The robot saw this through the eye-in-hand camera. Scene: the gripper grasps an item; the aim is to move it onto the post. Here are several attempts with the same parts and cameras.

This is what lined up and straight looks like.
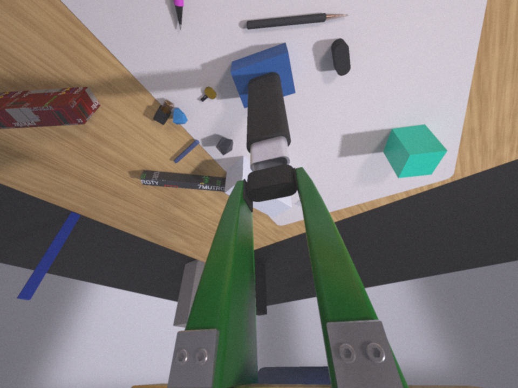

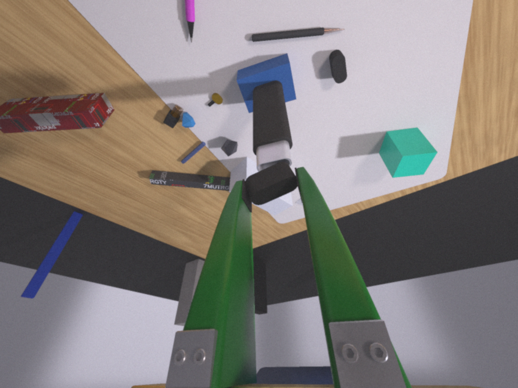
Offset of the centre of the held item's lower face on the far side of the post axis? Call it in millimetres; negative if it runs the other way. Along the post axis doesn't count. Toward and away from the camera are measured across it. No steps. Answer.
-15.4
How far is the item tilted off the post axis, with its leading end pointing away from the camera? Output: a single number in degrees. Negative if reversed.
3
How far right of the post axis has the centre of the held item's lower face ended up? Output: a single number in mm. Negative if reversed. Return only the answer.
-5.7
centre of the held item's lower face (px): (267, 175)

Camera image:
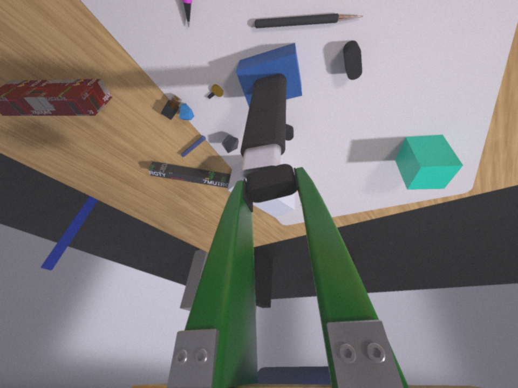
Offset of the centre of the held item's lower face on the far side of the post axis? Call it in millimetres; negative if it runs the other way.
-2.6
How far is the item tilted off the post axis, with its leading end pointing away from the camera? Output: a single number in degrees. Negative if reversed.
3
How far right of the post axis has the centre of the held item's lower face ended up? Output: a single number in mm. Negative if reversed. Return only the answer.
7.1
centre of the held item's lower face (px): (269, 174)
